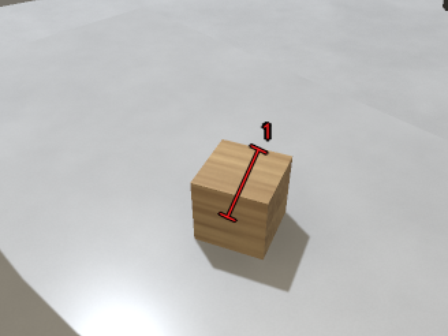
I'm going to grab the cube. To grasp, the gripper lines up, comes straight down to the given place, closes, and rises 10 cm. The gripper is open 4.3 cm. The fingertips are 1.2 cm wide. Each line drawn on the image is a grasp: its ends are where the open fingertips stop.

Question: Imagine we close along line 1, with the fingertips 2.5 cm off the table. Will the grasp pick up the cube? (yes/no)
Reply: yes
